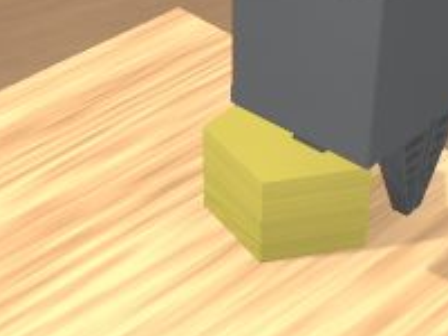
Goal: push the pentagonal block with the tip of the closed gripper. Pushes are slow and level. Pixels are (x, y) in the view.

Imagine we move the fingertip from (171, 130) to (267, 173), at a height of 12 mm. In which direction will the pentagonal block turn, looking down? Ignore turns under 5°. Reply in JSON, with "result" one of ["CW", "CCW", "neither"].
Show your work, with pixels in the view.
In the view, it goes mostly right.
The center of mass is at (294, 171). Projected to the push's height, it's at (293, 183).
The push's line passes through the center of mass.
Pushing right, through the center of mass, slides it with almost no turn.
Answer: {"result": "neither"}
